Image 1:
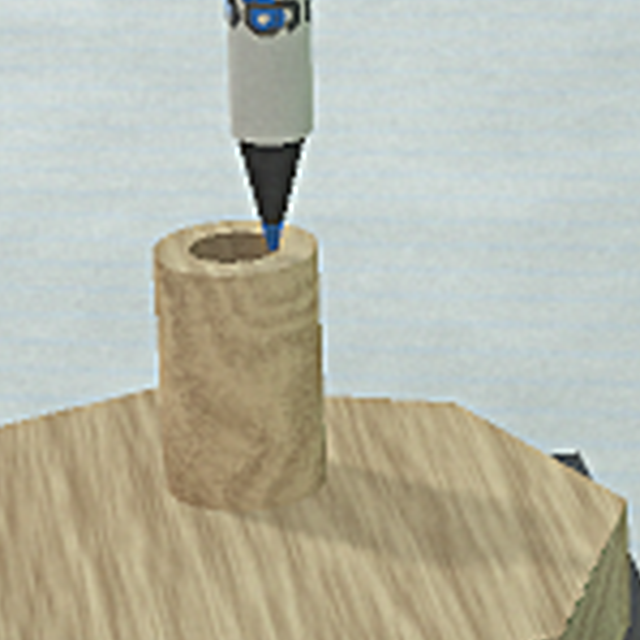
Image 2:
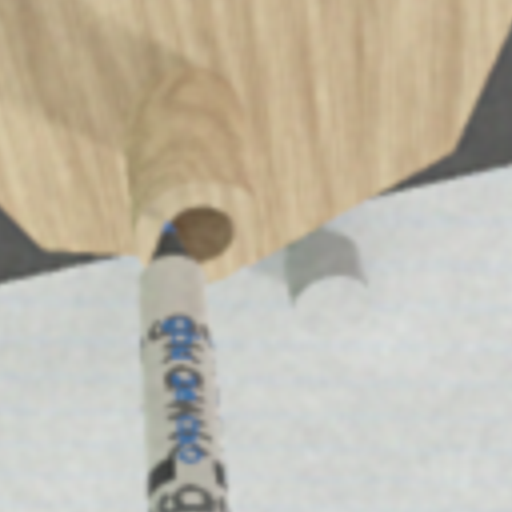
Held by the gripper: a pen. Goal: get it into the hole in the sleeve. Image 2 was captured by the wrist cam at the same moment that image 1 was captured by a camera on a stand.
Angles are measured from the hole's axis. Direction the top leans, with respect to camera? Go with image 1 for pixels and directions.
Toward the camera.

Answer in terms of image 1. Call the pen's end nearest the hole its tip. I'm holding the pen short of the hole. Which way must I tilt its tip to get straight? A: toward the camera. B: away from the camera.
A

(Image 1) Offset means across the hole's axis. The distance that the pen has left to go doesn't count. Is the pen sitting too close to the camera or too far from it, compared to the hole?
Too close

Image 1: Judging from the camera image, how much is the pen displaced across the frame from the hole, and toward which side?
5 mm toward the right

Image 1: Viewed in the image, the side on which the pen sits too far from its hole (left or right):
Right

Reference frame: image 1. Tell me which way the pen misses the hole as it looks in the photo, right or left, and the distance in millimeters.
Right, 5 millimeters

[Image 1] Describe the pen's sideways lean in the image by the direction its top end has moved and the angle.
Right, 2°

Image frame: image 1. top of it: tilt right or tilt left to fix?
left

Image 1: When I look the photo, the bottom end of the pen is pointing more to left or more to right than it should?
left
